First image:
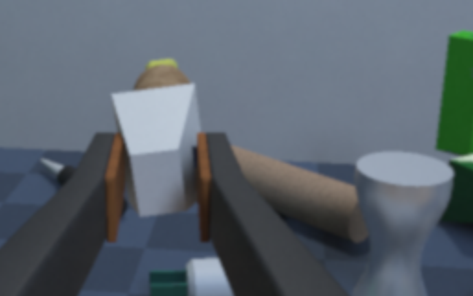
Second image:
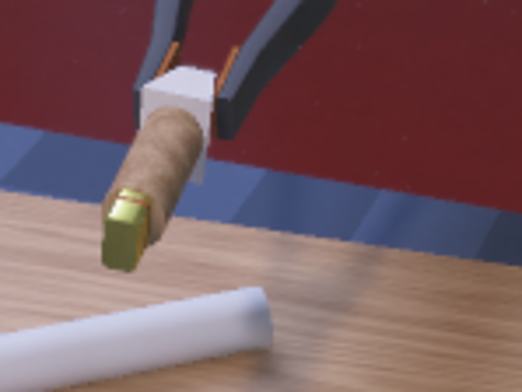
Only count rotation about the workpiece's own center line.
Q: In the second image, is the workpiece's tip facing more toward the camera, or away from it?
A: toward
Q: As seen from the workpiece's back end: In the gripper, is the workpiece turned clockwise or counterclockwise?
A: counterclockwise
